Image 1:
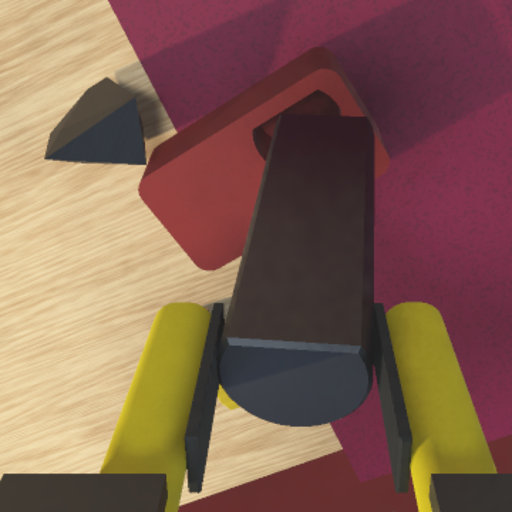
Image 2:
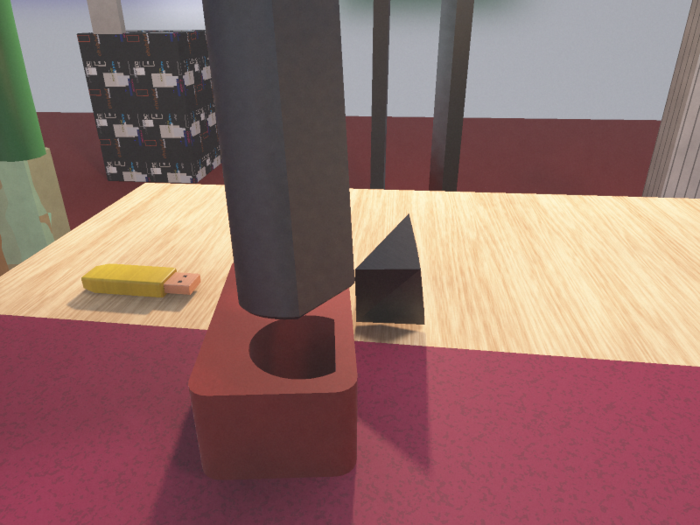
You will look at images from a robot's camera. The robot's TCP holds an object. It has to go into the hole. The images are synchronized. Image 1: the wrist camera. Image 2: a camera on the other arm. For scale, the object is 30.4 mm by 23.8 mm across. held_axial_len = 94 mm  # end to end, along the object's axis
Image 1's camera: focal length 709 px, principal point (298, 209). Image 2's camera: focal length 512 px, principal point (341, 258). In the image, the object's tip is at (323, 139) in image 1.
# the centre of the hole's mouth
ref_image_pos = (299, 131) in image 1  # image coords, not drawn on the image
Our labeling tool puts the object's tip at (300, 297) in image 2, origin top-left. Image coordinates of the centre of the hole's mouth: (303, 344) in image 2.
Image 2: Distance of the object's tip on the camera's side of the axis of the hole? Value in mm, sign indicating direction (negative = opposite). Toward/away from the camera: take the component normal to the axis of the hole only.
8.1
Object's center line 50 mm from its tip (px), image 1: (311, 239)
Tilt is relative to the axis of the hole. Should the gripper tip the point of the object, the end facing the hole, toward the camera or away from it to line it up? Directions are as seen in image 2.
Away from it
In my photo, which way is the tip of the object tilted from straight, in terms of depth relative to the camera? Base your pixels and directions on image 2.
Toward the camera
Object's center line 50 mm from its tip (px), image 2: (282, 86)
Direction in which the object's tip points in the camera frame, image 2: [0.06, 0.96, 0.27]
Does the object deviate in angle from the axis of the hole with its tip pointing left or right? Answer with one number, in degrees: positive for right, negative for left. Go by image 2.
2
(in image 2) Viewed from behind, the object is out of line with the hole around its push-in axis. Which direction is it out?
Clockwise
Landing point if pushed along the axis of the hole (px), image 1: (319, 117)
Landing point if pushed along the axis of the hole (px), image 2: (303, 361)
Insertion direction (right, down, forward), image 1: [-0.03, -0.45, 0.89]
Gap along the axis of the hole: 19.7 mm
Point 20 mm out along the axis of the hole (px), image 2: (300, 281)
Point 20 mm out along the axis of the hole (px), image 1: (301, 154)
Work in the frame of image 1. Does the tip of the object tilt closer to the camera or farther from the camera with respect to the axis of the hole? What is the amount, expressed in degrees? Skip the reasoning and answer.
Closer, 7 degrees
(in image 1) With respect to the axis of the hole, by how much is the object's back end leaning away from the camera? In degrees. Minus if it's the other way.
7
